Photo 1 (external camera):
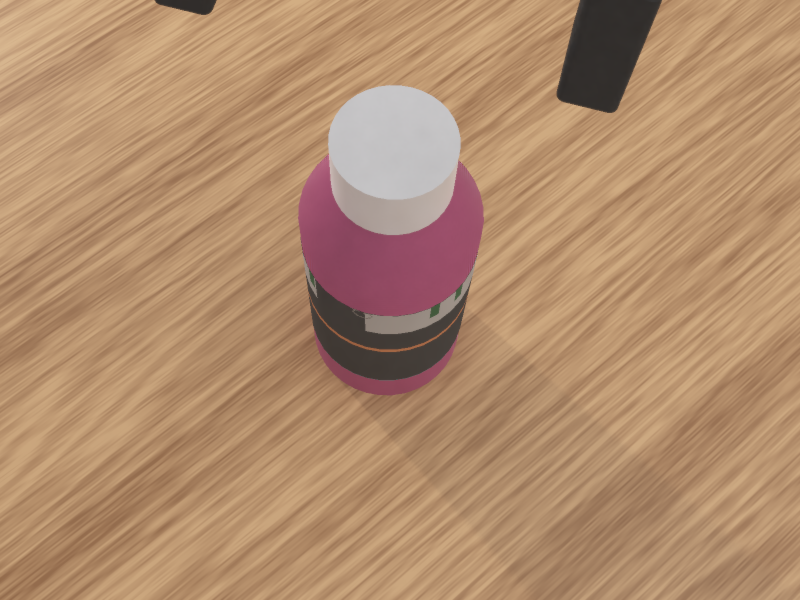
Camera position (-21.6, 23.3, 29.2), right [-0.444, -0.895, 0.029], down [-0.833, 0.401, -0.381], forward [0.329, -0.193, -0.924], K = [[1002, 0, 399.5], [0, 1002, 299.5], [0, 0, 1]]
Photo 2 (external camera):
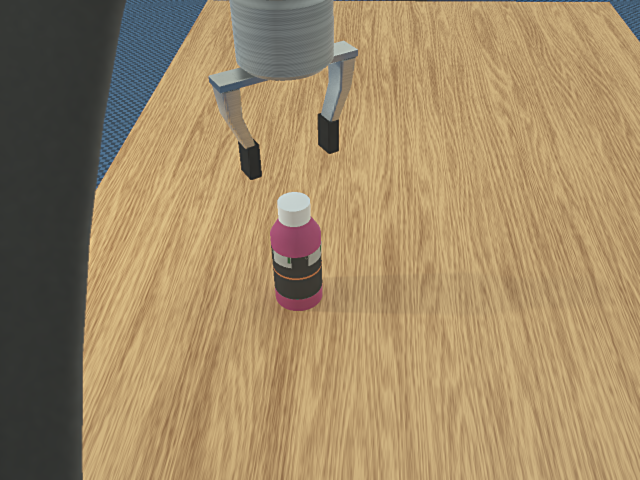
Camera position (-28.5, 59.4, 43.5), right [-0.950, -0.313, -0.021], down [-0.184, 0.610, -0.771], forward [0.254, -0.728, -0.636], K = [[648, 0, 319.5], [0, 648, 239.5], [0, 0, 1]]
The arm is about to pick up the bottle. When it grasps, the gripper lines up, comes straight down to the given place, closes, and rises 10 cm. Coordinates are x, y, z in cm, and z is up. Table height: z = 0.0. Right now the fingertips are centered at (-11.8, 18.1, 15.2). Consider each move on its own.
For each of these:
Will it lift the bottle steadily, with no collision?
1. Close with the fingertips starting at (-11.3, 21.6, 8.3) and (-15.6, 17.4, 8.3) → No.
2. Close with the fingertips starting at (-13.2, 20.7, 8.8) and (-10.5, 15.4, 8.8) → Yes.
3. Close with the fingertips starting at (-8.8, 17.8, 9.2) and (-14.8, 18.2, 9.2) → Yes.
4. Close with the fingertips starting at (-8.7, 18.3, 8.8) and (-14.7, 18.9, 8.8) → Yes.
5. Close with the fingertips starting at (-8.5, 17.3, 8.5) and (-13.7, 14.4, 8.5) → No.
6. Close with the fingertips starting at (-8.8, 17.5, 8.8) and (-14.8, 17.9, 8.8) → Yes.
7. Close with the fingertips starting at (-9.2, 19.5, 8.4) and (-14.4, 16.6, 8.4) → Yes.
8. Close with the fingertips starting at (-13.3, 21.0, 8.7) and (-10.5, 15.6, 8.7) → Yes.
